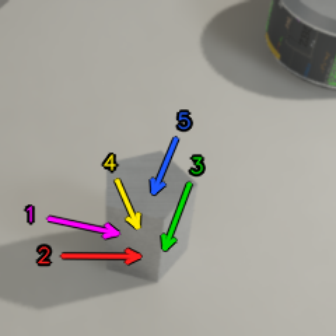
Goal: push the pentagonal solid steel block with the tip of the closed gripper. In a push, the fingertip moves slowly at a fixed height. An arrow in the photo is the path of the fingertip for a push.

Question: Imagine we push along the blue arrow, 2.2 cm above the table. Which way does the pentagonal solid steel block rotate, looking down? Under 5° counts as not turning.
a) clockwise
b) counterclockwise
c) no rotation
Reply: c
